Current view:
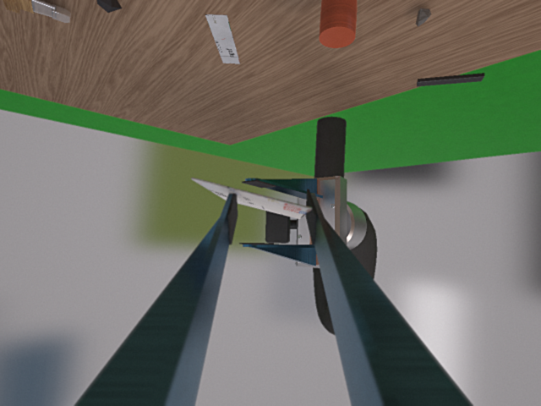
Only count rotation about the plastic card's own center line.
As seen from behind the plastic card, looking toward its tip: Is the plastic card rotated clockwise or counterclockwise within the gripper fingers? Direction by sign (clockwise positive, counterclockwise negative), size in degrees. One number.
14.5
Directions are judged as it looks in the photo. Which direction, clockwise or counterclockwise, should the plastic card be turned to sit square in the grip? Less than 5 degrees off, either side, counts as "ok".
counterclockwise
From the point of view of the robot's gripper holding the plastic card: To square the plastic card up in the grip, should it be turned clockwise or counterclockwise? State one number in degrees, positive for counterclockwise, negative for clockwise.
14.5
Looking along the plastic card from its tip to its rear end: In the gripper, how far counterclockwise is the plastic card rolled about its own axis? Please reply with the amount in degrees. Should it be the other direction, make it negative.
14.5
